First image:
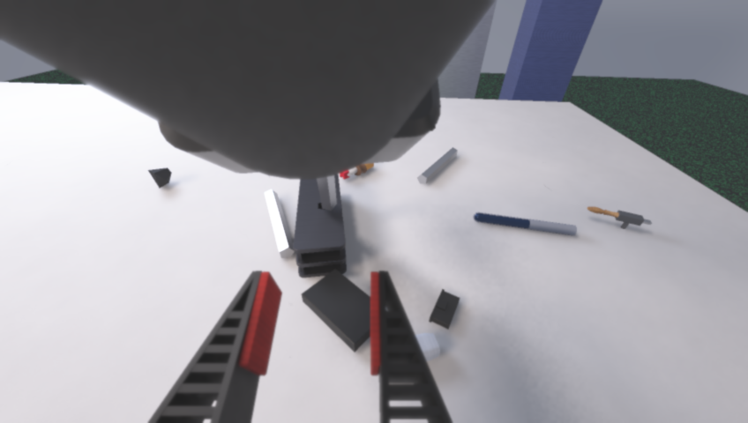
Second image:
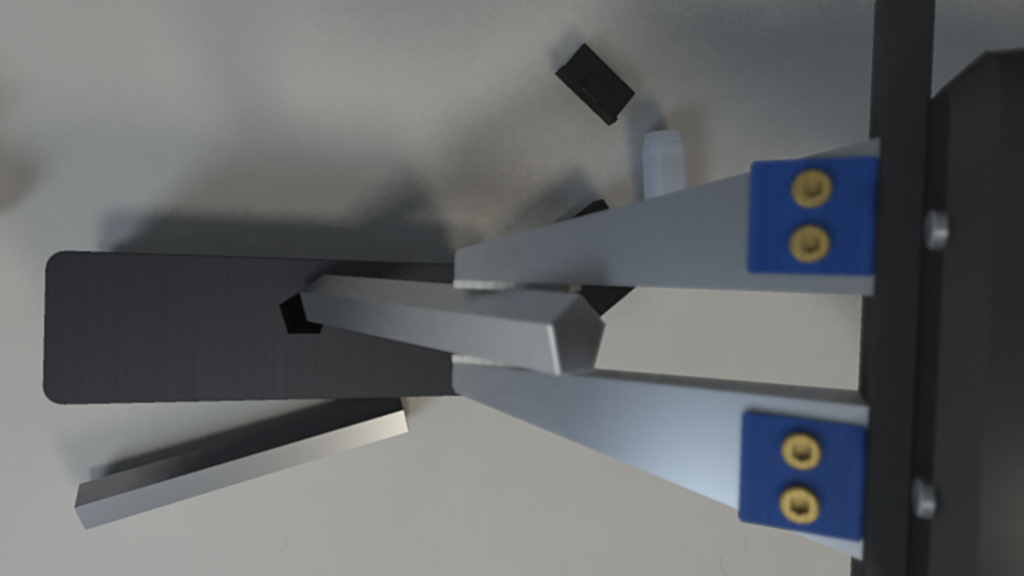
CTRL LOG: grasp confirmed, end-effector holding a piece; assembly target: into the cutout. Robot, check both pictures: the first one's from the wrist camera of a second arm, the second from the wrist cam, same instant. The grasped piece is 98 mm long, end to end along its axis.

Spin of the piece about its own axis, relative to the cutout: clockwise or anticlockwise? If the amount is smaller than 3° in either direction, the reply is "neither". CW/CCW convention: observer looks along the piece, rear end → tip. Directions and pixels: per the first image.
neither
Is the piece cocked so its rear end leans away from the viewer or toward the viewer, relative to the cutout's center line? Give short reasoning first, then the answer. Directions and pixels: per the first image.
If it were straight, the piece would be seen about 54° from end-on
It's seen about 28° from end-on
Its rear end leans 54 - 28 = 26° toward the viewer, so its tip points away from the viewer
=> Toward
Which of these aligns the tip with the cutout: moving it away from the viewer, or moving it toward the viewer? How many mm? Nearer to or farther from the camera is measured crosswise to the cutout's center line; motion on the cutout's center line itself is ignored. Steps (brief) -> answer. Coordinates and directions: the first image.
Tip at (328, 204), cutout at (324, 205)
Gap along the axis ≈ 4.7 mm
Pushed straight in, it lands at (329, 208)
Its miss has a component of 3.3 px toward the viewer
Scale that way ≈ 0.65 px/mm
Offset = 3.3 / 0.65 = 5.1 mm
=> Away, 5.1 mm
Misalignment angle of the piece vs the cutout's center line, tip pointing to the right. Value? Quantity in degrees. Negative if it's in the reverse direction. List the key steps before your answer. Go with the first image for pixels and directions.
Tip at (328, 204)
30 mm back along its center line: (326, 187)
If it were straight, that would be at (326, 175)
The difference has a component of 1.1 px to the left
At about 1.22 px/mm, that's 1.1 / 1.22 = 0.9 mm
Its rear end leans asin(0.9 / 30) = 2° that way, so its tip points to the right
=> 2
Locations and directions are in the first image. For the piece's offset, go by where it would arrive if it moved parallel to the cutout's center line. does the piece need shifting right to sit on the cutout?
no
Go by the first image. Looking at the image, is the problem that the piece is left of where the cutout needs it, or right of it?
It's right of it.
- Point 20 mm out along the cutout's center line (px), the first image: (322, 187)
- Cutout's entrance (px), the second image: (304, 313)
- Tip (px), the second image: (322, 300)
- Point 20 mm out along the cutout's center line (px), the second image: (299, 318)
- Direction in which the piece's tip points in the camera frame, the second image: [-0.66, -0.04, 0.75]
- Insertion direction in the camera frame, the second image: [-0.26, -0.02, 0.97]
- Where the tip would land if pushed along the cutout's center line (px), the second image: (323, 299)
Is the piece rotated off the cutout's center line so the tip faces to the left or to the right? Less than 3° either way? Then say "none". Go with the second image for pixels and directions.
Left
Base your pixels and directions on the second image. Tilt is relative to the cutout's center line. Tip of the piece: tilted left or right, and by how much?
Left by 26°
